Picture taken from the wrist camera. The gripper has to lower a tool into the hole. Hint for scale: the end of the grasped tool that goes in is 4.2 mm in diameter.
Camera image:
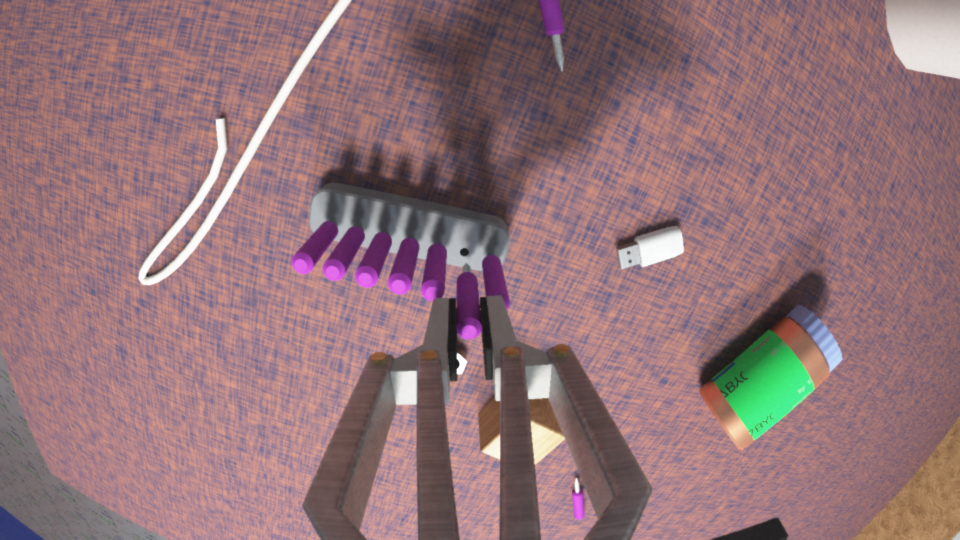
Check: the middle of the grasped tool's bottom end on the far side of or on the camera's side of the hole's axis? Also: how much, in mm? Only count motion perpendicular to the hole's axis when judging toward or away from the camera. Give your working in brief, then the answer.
Tip at (466, 263), hole at (464, 252)
Gap along the axis ≈ 3.5 mm
Pushed straight in, it lands at (466, 260)
Its miss has a component of 8.3 px away from the camera
Scale that way ≈ 1.88 px/mm
Offset = 8.3 / 1.88 = 4.4 mm
Answer: 4.4 mm to the far side

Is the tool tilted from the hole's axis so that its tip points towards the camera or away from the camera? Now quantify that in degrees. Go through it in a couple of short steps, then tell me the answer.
If it were straight, the tool would be seen about 24° from end-on
It's seen about 24° from end-on
Its back end leans 24 - 24 = 0°
Answer: 0°

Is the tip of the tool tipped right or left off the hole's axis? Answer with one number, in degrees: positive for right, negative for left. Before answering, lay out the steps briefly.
Tip at (466, 263)
50 mm back along its center line: (468, 315)
If it were straight, that would be at (468, 315)
The difference has a component of 0.0 px left
At about 2.63 px/mm, that's 0.0 / 2.63 = 0.0 mm
Its back end leans asin(0.0 / 50) = 0° that way
Answer: 0
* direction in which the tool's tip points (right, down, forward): [-0.05, -0.41, 0.91]
